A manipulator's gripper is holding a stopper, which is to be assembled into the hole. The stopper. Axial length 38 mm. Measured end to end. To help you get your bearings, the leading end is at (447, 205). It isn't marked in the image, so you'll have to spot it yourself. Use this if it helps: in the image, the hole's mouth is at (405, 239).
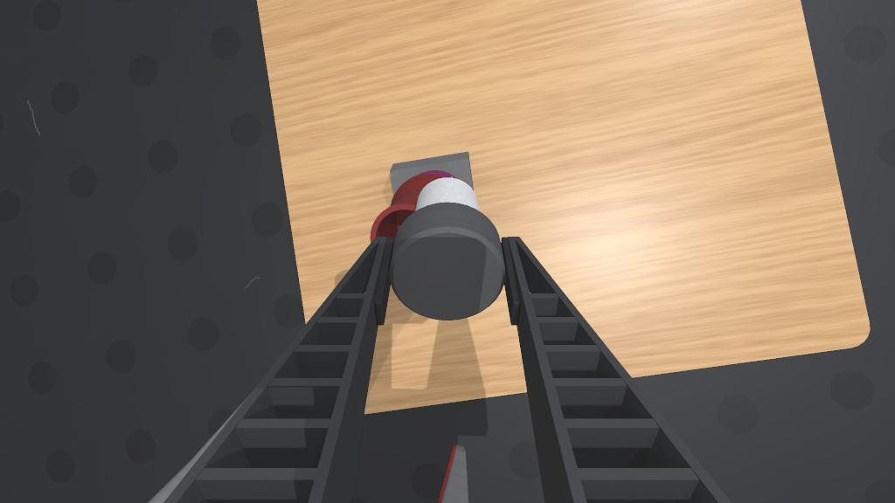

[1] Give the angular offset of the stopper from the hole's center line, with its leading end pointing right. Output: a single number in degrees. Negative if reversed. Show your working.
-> Leading end at (447, 205)
30 mm back along its center line: (447, 260)
If it were straight, that would be at (437, 221)
The difference has a component of 9.5 px right
At about 3.97 px/mm, that's 9.5 / 3.97 = 2.4 mm
Its rear end leans asin(2.4 / 30) = 5° that way, so its leading end points left
Answer: -5
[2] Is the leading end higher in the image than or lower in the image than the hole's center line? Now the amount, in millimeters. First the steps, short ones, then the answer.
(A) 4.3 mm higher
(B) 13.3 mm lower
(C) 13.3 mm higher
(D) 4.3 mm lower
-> Leading end at (447, 205), hole at (405, 239)
Gap along the axis ≈ 11.3 mm
Pushed straight in, it lands at (450, 200)
Its miss has a component of 39.0 px up in the image
Scale that way ≈ 2.94 px/mm
Offset = 39.0 / 2.94 = 13.3 mm
Answer: C
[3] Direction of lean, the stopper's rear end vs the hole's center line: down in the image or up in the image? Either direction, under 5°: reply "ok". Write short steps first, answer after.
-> Leading end at (447, 205)
30 mm back along its center line: (447, 260)
If it were straight, that would be at (437, 221)
The difference has a component of 40.5 px down in the image
At about 3.91 px/mm, that's 40.5 / 3.91 = 10.4 mm
Its rear end leans asin(10.4 / 30) = 20° that way, so its leading end points up in the image
Answer: down
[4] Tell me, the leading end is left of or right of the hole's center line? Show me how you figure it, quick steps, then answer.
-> Leading end at (447, 205), hole at (405, 239)
Gap along the axis ≈ 11.3 mm
Pushed straight in, it lands at (450, 200)
Its miss has a component of 45.4 px right
Scale that way ≈ 2.96 px/mm
Offset = 45.4 / 2.96 = 15.3 mm
Answer: right
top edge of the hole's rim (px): (404, 209)
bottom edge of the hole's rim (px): (405, 268)
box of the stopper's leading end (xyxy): [417, 177, 477, 231]
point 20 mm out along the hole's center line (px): (393, 252)
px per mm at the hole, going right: 2.9
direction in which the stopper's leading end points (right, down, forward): [0.00, -0.55, 0.84]
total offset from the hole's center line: 20.3 mm
